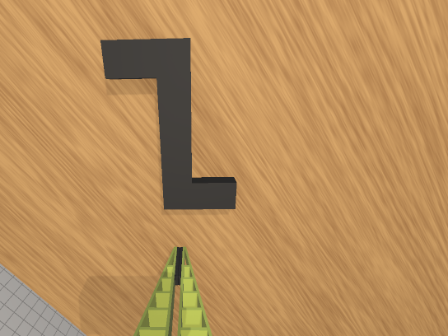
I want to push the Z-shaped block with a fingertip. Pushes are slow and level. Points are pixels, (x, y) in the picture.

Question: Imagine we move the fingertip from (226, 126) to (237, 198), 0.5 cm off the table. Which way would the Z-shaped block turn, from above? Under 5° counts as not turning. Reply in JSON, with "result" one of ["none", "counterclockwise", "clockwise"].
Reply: {"result": "clockwise"}
